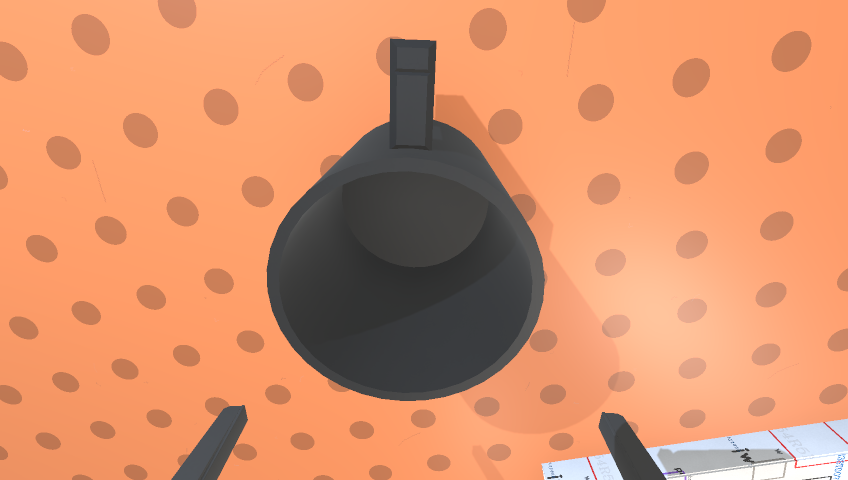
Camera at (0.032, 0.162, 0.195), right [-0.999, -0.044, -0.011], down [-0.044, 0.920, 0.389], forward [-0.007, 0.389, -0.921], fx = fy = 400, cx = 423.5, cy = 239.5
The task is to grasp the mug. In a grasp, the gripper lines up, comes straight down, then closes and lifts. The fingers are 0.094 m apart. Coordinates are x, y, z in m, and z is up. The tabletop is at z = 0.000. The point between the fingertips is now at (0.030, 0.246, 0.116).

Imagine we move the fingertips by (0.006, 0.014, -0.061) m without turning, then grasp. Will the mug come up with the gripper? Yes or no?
No
